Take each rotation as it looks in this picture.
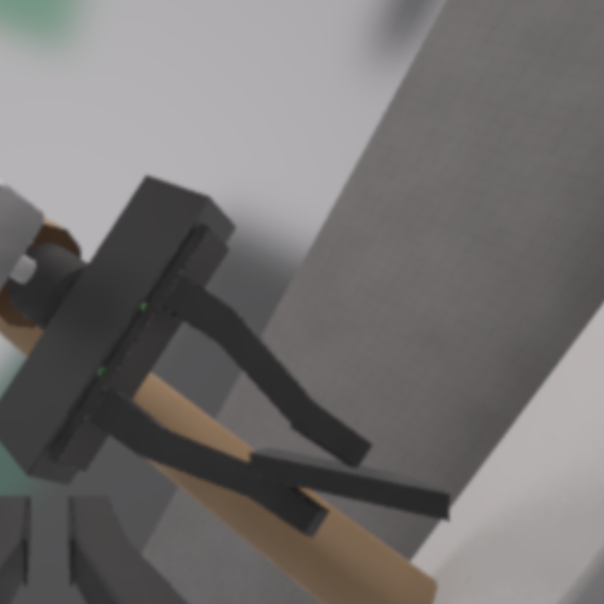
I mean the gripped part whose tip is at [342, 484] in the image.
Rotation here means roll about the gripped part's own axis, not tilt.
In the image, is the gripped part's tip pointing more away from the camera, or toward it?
toward

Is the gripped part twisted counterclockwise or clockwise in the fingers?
counterclockwise

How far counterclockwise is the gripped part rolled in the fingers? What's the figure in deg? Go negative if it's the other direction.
+26
